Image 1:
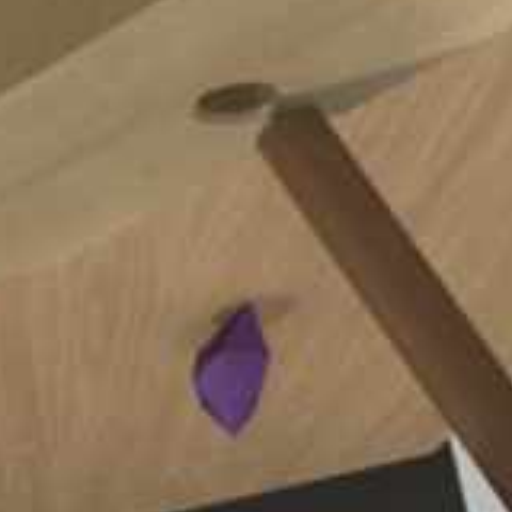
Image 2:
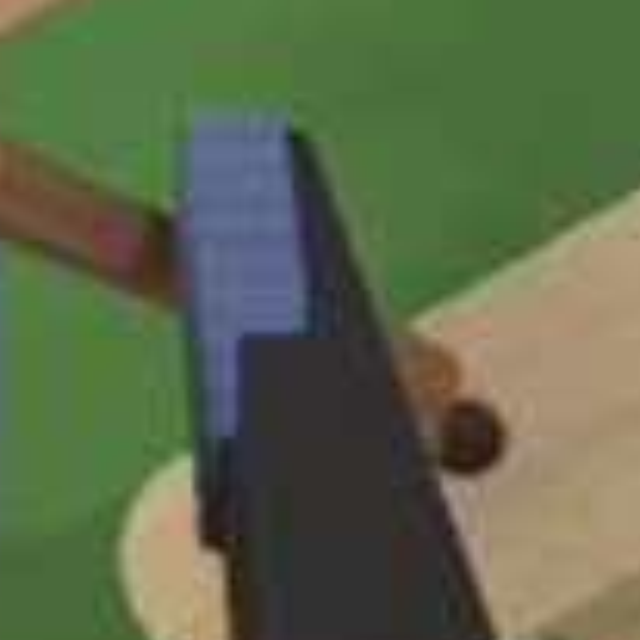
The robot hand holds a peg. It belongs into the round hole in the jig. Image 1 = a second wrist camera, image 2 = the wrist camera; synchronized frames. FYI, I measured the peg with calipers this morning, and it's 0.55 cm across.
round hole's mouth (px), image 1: [239, 103]
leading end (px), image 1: [288, 128]
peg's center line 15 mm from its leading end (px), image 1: [397, 284]
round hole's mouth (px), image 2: [463, 436]
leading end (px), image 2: [427, 380]
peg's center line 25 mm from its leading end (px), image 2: [250, 300]
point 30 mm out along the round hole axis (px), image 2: [418, 337]
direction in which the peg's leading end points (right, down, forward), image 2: [0.58, 0.28, 0.76]
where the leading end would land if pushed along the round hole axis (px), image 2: [428, 383]
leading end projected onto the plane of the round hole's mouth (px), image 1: [285, 115]
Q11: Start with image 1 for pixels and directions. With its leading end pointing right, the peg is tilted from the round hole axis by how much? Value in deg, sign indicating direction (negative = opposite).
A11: -20
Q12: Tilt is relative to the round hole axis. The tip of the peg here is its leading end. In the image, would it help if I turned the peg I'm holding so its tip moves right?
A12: Yes
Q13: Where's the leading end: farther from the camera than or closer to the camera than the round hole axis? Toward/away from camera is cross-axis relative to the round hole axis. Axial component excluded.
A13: farther
